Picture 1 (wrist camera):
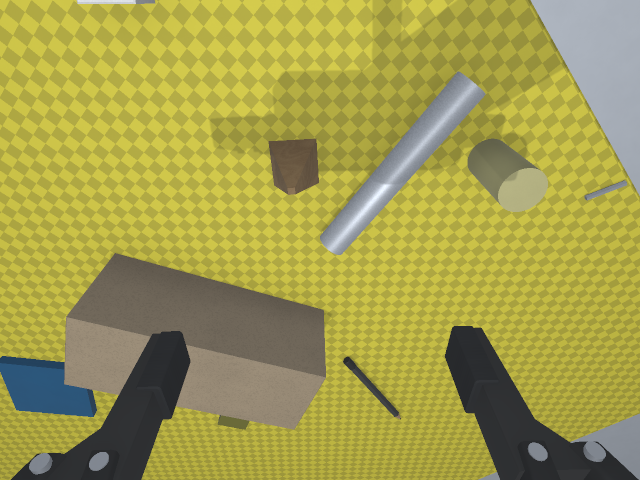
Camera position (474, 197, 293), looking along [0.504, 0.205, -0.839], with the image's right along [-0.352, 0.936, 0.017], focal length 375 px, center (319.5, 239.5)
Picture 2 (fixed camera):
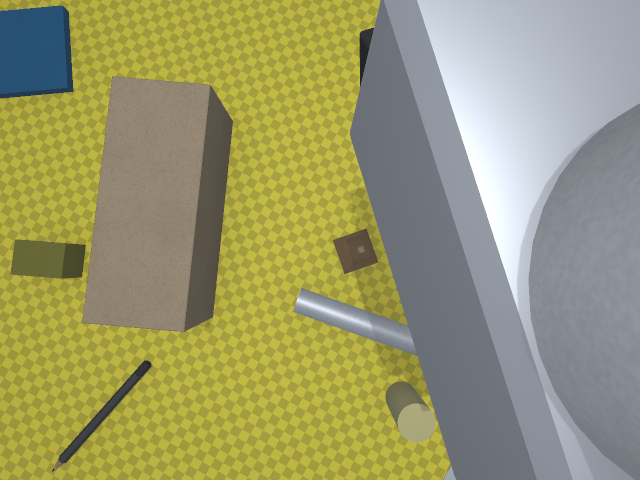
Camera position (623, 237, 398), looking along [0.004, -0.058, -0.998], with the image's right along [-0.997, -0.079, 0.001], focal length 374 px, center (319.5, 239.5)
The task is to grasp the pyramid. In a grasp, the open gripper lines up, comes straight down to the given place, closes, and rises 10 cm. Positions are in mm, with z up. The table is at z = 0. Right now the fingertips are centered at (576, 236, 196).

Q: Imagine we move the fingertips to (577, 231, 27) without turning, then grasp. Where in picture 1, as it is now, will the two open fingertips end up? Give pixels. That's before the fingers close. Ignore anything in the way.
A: (241, 170) and (372, 168)

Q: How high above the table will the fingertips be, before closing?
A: 27 mm

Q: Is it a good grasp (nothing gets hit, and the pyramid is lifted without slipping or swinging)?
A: Yes.

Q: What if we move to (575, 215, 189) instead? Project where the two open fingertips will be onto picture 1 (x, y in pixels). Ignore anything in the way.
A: (136, 316) and (394, 311)

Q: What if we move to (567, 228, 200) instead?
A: (164, 333) and (443, 328)
